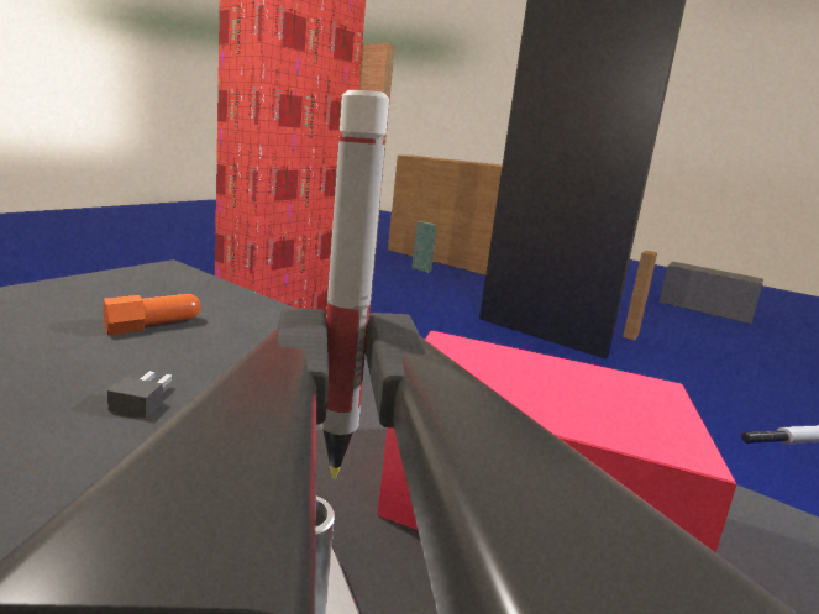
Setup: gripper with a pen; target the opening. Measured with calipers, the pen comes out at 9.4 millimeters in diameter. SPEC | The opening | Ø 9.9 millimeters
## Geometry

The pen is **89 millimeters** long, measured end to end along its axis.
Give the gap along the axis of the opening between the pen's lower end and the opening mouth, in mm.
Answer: 9.7

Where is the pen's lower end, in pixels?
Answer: (334, 477)

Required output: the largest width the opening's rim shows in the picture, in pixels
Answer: 41

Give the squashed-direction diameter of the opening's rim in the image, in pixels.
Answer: 30

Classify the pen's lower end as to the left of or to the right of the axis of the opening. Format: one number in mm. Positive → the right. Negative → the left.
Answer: 5.8

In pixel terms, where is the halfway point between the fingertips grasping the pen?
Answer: (345, 330)

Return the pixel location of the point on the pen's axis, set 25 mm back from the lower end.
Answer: (342, 382)

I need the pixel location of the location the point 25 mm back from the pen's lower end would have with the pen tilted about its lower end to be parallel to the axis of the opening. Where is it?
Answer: (342, 383)

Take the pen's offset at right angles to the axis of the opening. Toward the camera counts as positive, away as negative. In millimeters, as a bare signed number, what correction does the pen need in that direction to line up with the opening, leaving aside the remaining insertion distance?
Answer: 0.9

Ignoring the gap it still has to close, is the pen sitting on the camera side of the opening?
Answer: No

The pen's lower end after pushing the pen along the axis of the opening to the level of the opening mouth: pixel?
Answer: (331, 511)

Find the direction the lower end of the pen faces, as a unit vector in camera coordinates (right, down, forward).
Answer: [-0.07, 0.97, 0.24]

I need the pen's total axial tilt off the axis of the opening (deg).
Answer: 0
